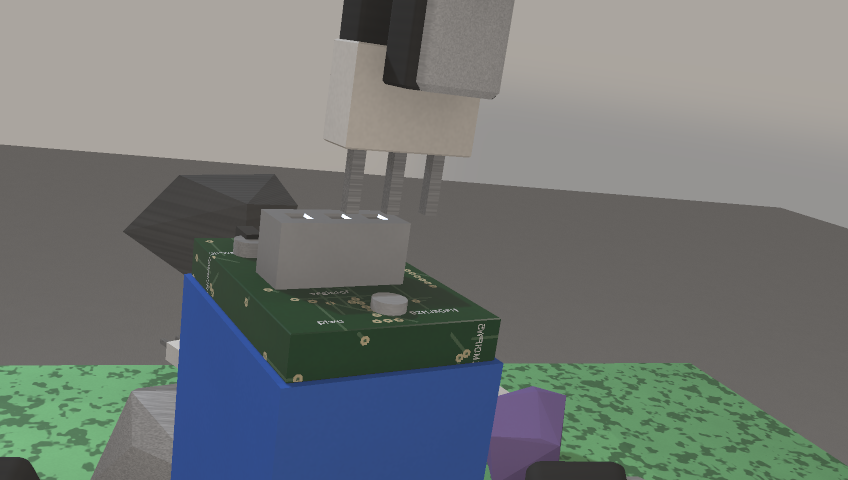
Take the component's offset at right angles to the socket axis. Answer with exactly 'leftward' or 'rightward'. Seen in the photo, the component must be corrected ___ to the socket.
leftward
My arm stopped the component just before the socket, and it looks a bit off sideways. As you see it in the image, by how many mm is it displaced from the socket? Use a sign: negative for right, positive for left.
-9.5 mm
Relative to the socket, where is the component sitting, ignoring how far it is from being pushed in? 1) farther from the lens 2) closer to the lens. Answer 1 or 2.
2
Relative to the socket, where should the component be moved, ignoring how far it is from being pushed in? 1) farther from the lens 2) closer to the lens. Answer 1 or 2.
1
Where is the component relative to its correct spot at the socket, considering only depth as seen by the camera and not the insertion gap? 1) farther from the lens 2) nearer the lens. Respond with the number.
2
